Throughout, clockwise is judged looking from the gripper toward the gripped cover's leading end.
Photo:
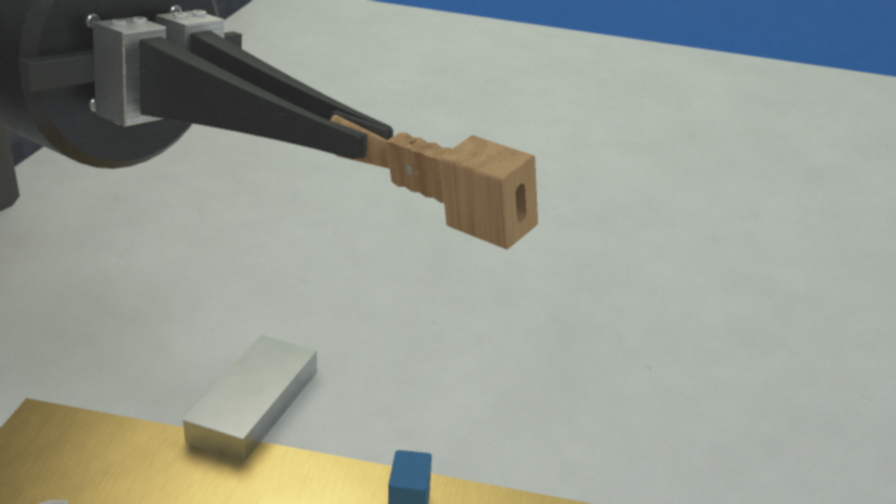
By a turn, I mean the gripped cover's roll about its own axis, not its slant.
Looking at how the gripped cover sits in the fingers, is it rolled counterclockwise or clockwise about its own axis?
Clockwise

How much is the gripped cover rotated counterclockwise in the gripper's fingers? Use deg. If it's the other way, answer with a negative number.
-16
